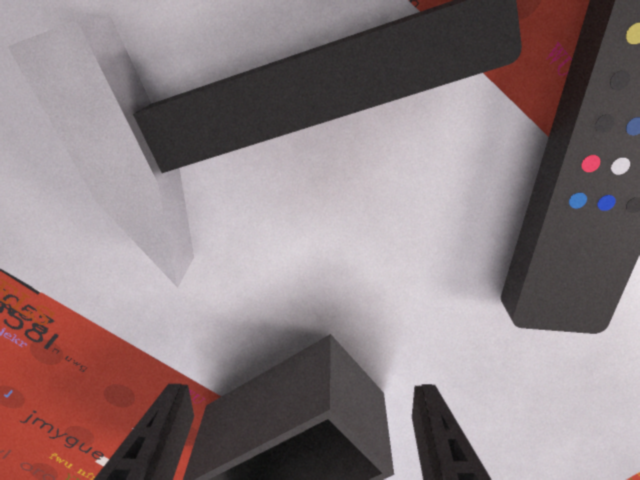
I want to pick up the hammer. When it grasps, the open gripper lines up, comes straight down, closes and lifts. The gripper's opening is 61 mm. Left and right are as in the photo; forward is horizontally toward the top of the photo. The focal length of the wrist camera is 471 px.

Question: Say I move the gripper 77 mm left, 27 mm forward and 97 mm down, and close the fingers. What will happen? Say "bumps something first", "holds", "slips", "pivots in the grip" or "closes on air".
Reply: holds
